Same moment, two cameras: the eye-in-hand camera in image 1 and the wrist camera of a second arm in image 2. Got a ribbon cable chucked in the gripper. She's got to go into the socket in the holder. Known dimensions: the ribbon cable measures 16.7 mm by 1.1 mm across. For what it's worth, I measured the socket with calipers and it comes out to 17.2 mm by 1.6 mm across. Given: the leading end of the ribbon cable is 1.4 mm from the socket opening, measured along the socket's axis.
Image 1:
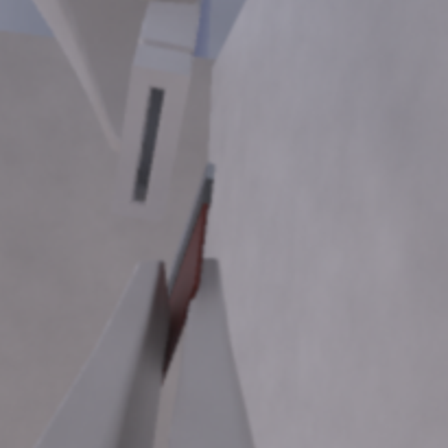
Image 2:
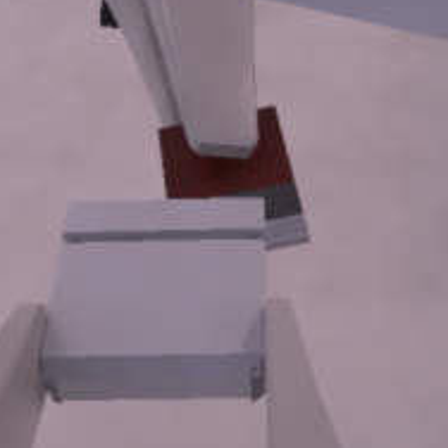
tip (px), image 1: (192, 218)
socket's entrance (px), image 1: (148, 149)
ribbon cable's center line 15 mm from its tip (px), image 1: (182, 285)
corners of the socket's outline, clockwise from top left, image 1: (151, 88), (165, 90), (145, 204), (132, 201)
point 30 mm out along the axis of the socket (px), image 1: (112, 326)
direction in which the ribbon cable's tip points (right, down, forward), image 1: [0.02, -0.53, 0.85]
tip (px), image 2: (242, 252)
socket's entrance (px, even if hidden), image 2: (168, 220)
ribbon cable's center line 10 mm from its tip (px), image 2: (231, 197)
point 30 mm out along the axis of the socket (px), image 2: (181, 69)
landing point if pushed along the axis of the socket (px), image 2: (242, 261)
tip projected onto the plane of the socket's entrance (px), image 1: (193, 211)
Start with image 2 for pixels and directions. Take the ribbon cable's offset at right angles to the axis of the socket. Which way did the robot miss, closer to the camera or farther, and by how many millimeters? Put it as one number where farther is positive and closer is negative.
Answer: +6.2 mm
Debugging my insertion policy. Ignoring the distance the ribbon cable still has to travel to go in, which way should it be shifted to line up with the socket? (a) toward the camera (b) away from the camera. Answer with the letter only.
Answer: a
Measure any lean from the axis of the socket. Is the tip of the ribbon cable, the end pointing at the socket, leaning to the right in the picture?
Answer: Yes
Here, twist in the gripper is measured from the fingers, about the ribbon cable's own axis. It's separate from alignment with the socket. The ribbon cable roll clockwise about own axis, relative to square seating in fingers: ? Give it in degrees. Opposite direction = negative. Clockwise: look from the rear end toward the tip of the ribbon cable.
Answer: 22
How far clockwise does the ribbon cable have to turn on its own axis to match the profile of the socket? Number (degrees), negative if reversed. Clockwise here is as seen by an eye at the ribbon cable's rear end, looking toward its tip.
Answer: -6
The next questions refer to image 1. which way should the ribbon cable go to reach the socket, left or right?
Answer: left
